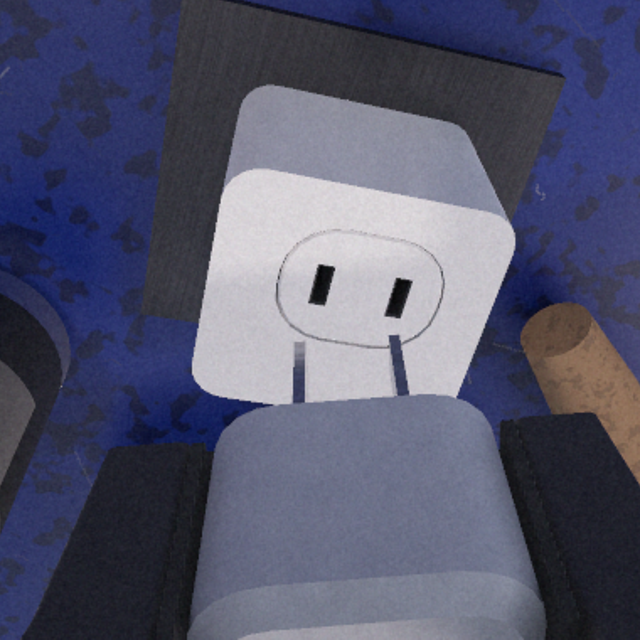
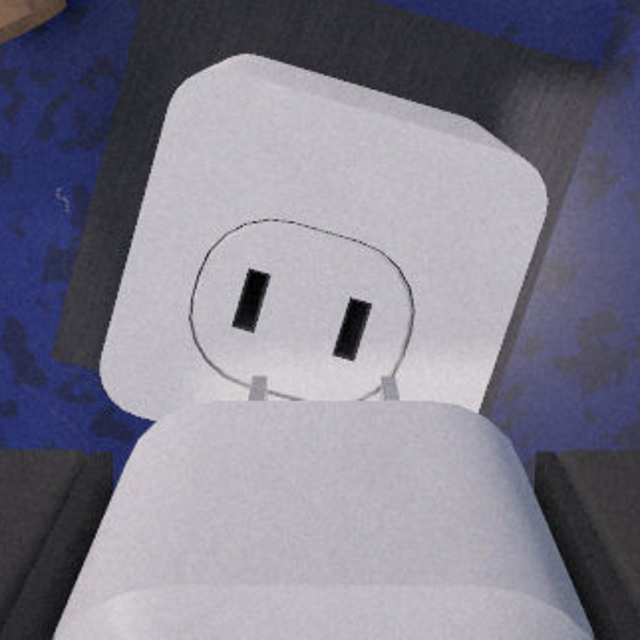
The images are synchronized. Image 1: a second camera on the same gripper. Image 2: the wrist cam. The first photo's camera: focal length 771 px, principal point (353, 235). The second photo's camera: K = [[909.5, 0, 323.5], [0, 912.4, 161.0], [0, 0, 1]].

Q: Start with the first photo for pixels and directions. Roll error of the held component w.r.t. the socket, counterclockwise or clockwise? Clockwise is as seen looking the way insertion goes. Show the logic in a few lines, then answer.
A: Across its tip, its midline runs from (296, 358) to (399, 351)
Matched to the socket, that would run from (297, 346) to (397, 363)
So it's rolled about 17° counterclockwise
Answer: counterclockwise
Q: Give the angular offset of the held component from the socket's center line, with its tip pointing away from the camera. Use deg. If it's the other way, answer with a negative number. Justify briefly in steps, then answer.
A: If it were straight, the held component would be seen about 39° from end-on
It's seen about 38° from end-on
Its back end leans 39 - 38 = 1° towards the camera, so its tip points away from the camera
Answer: 1
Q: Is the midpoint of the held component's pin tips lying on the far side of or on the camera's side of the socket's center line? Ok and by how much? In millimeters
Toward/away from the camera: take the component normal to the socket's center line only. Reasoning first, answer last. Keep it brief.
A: The first photo: tip at (348, 355), socket at (360, 291)
The second photo: tip at (323, 404), socket at (301, 315)
Let g be the gap along the axis, d the offset away from the first photo's camera, and s the offset to the right in the first photo
s ≈ -2.7 mm
In the first photo it looks 8.4 mm out along the axis: 0.56 g + 0.83 d + 0.02 s = 8.4
In the second photo it looks 8.5 mm out along the axis: 0.32 g - 0.94 d + 0.11 s = 8.5
Solving: g = 19.3 mm, d = -2.8 mm
Answer: camera's side, 2.8 mm
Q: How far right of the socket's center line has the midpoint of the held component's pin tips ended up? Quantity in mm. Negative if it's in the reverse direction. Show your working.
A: Tip at (348, 355), socket at (360, 291)
Gap along the axis ≈ 19.2 mm
Pushed straight in, it lands at (342, 279)
Its miss has a component of 16.8 px left
Scale that way ≈ 6.27 px/mm
Offset = 16.8 / 6.27 = 2.7 mm
Answer: -2.7
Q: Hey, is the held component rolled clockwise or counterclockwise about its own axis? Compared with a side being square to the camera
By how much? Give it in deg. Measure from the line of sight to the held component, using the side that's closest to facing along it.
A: 0°
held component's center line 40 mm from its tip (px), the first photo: (366, 624)
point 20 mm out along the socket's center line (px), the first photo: (369, 372)
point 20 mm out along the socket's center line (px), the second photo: (296, 381)
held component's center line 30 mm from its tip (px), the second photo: (323, 598)
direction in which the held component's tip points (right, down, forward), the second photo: [0.00, -0.18, 0.98]
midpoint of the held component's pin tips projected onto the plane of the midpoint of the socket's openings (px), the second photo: (324, 336)
